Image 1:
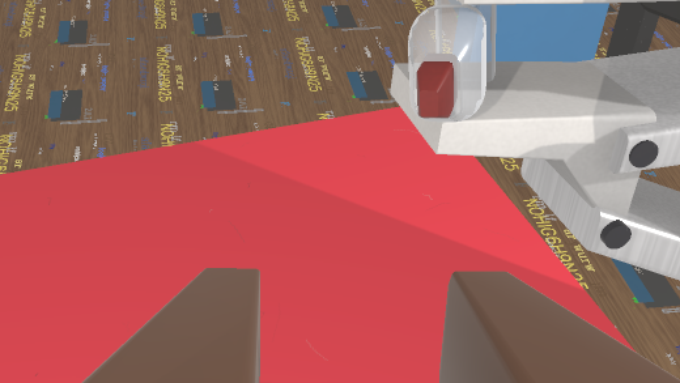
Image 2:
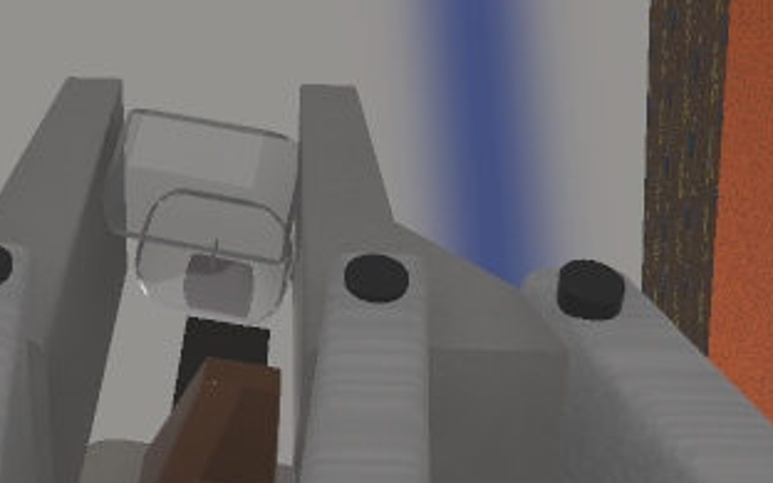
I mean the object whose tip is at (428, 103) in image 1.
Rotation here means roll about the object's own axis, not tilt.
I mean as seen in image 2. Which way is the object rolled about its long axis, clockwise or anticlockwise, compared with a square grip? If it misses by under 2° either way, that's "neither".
clockwise

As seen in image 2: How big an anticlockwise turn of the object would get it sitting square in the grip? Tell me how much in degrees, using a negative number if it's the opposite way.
+10

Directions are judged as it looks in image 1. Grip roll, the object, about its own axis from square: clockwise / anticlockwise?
anticlockwise
